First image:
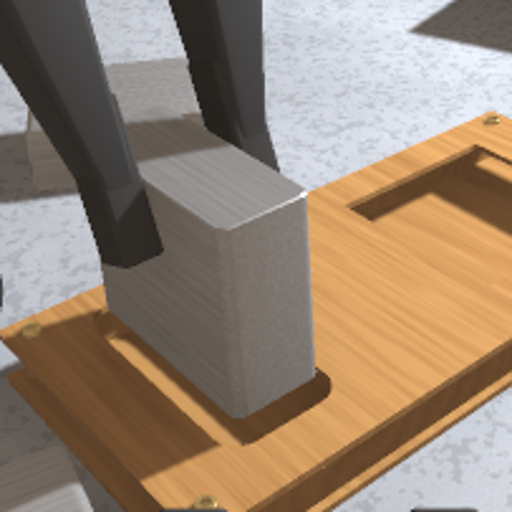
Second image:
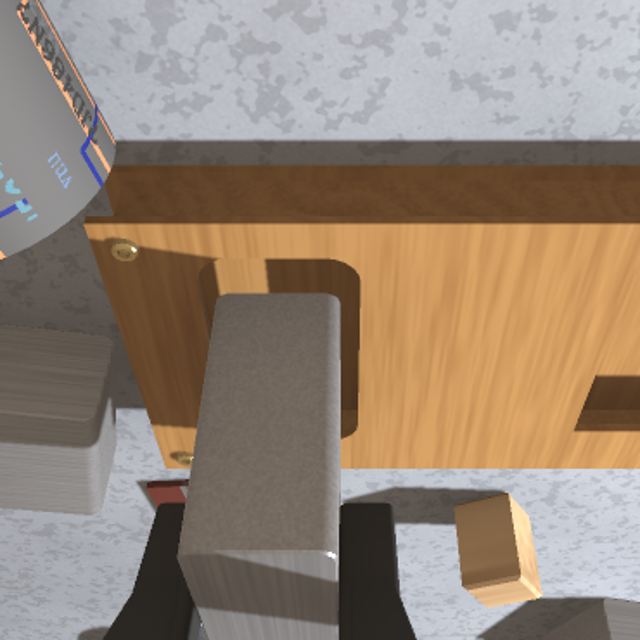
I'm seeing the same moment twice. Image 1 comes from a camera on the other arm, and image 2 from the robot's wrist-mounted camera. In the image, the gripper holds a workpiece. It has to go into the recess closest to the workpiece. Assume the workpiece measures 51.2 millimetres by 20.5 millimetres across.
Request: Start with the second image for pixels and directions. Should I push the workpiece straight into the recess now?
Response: Yes. It's lined up and straight, so push it straight in.
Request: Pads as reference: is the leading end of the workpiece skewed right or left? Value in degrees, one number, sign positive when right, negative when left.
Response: 0
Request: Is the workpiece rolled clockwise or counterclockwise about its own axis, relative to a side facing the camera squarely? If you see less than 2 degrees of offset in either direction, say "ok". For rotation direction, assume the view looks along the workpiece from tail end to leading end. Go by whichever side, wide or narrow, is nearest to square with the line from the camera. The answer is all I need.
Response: counterclockwise
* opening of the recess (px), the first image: (206, 350)
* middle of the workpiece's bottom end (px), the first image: (207, 338)
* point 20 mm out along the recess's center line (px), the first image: (198, 273)
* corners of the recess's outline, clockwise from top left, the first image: (81, 316), (187, 268), (344, 388), (232, 456)
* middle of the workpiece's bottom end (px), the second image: (285, 380)
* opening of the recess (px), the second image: (286, 362)
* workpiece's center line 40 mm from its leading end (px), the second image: (271, 604)
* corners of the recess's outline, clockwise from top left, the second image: (192, 258), (361, 258), (357, 440), (230, 440)
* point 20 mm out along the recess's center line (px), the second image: (280, 458)
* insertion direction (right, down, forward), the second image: [0.00, -0.71, 0.71]
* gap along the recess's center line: 3.7 mm
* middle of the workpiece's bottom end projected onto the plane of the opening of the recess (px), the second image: (286, 363)
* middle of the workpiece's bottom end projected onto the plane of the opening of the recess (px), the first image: (208, 352)
